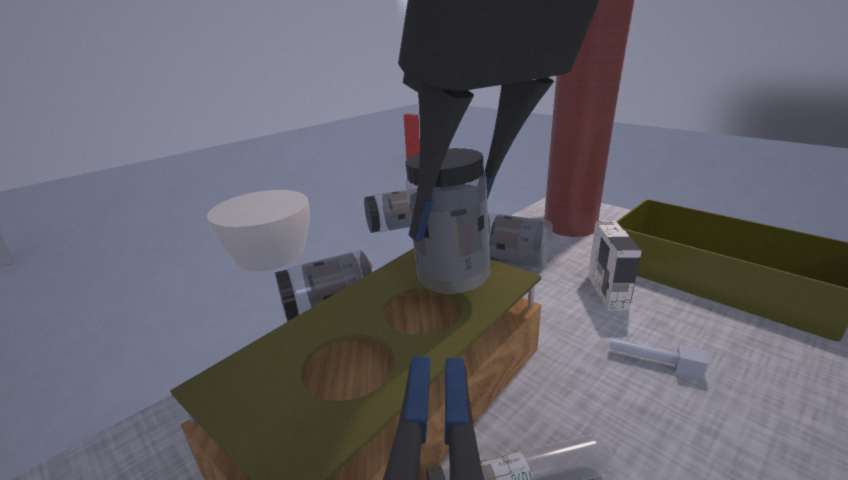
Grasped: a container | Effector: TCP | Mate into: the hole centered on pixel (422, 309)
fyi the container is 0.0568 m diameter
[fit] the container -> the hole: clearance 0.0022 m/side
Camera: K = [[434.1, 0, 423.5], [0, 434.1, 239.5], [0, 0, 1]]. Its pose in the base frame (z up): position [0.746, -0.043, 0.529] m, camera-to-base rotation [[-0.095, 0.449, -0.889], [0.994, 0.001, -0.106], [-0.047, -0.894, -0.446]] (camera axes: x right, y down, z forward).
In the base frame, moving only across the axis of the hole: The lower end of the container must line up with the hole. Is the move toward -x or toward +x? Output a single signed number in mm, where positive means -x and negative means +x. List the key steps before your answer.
Move to the right ≈ -25.5 mm, along [-0.09, 1.00, 0.00]
Move away from the viewer ≈ -17.9 mm, along [-1.00, -0.09, 0.00]
x: -25.5 × -0.09 + -17.9 × -1.0 = 20.2 mm
So: -20.2
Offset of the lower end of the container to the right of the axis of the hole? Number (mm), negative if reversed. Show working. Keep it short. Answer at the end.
Bottom at (453, 275), hole at (422, 309)
Gap along the axis ≈ 18.2 mm
Pushed straight in, it lands at (454, 294)
Its miss has a component of 32.4 px to the right
Scale that way ≈ 1.27 px/mm
Offset = 32.4 / 1.27 = 25.5 mm
So: 25.5
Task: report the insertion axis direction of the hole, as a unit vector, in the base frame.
[0.00, 0.00, -1.00]
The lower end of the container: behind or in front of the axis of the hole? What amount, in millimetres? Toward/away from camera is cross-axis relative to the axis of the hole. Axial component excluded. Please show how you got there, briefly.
Bottom at (453, 275), hole at (422, 309)
Gap along the axis ≈ 18.2 mm
Pushed straight in, it lands at (454, 294)
Its miss has a component of 13.1 px away from the viewer
Scale that way ≈ 0.73 px/mm
Offset = 13.1 / 0.73 = 17.9 mm
So: Behind, 17.9 mm
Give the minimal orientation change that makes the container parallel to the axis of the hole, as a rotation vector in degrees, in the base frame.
[-3, 1, 0]
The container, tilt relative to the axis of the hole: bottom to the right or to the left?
Right
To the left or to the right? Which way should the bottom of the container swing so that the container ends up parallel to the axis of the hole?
Left
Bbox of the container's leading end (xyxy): [420, 259, 487, 293]
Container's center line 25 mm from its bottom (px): (451, 247)
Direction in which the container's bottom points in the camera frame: [0.10, 0.90, 0.43]
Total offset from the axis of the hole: 31.1 mm
